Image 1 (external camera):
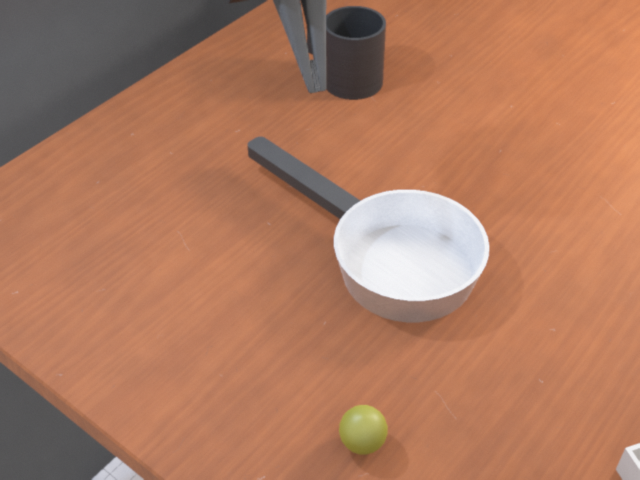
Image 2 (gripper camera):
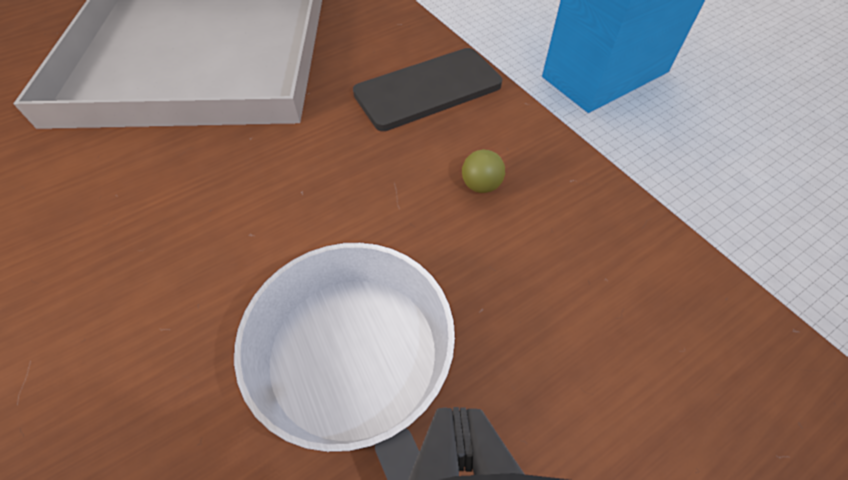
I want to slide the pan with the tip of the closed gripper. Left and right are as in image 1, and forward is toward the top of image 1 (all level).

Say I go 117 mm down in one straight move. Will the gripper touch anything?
No.
